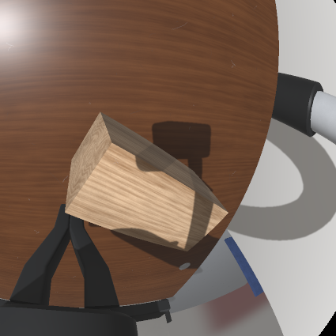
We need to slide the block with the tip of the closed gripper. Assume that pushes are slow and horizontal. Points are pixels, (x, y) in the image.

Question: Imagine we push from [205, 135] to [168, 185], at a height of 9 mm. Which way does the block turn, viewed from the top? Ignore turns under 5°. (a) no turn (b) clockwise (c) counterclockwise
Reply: b
